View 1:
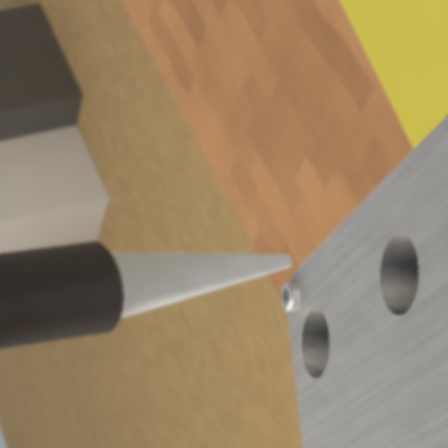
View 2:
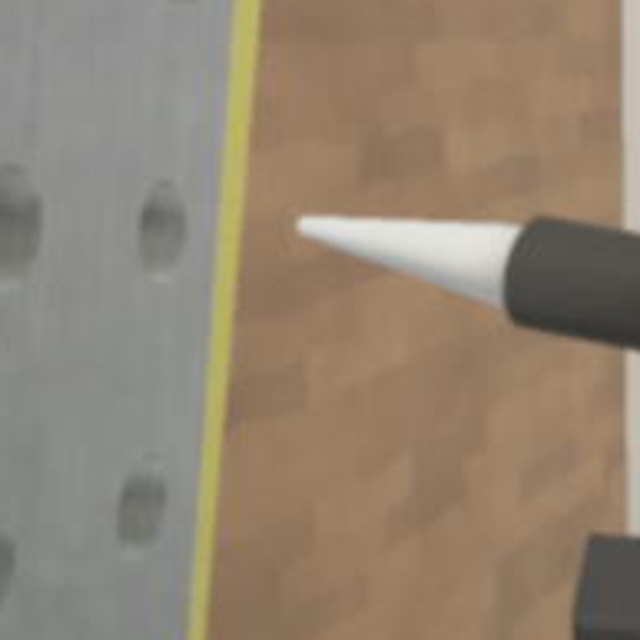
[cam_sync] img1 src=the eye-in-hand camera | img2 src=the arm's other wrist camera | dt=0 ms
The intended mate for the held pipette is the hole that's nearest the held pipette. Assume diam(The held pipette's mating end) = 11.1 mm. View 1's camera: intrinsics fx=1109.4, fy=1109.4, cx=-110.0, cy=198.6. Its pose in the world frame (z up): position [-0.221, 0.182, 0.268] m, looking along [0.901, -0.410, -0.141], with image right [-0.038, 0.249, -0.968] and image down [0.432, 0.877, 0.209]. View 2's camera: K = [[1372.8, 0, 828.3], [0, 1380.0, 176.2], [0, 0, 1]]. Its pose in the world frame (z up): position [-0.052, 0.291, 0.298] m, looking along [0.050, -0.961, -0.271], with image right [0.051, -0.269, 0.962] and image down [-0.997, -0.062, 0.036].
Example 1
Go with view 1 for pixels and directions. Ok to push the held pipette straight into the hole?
Not yet. Tilt the held pipette's tail end 9.8° toward the top of the picture and 12.3° further from the camera, pivoting on its tip. Shift the held pipette 1.4 mm toward the bottom of the picture and 2.4 mm nearer to the camera. Then guide it straight in.
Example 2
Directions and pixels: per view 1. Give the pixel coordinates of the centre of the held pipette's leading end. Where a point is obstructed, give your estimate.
x=287, y=260
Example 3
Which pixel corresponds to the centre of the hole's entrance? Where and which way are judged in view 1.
x=398, y=274
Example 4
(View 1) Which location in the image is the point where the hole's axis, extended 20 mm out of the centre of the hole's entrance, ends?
x=278, y=268
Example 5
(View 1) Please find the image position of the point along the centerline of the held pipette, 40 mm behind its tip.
x=64, y=291
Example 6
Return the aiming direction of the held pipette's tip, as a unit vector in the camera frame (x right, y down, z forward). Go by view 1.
[0.97, -0.11, 0.23]
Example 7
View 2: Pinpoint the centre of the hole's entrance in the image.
x=163, y=231
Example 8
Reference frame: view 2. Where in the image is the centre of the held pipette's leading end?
x=303, y=225
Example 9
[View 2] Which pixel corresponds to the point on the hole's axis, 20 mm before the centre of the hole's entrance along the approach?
x=315, y=239
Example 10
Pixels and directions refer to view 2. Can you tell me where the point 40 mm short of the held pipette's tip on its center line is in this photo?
x=576, y=279
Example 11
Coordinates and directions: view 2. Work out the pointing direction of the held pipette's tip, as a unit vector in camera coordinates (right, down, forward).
[-0.96, -0.16, 0.23]
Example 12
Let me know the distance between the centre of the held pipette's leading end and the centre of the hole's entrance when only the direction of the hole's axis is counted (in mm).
17.5 mm
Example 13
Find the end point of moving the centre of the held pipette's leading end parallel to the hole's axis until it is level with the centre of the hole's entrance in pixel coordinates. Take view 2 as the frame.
x=171, y=219
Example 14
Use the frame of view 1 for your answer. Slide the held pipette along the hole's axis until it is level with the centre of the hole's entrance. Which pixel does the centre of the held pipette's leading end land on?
x=392, y=265
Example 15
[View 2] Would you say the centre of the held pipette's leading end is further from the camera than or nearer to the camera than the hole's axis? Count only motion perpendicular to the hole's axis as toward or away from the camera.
further
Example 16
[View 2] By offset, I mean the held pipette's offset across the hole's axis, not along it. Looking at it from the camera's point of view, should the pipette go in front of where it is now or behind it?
front
